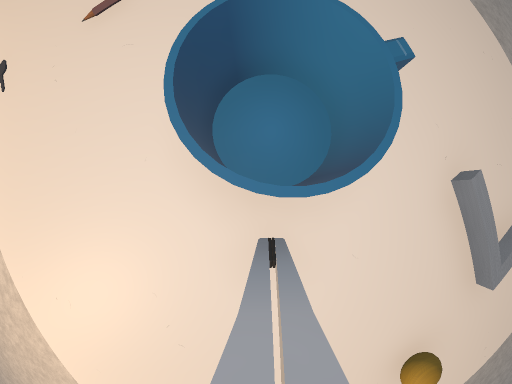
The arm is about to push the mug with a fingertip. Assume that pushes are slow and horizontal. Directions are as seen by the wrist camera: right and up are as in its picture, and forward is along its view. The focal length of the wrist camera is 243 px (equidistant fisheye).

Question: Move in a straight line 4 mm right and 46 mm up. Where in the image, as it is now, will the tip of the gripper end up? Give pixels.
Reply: [277, 166]

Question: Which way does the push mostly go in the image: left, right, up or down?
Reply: up

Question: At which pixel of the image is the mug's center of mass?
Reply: [286, 109]

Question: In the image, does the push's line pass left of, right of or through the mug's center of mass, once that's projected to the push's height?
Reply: Through it

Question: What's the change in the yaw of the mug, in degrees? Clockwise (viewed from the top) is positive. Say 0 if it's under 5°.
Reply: 0

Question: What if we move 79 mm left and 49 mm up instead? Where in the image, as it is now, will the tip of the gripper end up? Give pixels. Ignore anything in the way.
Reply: [149, 164]

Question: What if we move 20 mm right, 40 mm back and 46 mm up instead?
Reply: [319, 159]
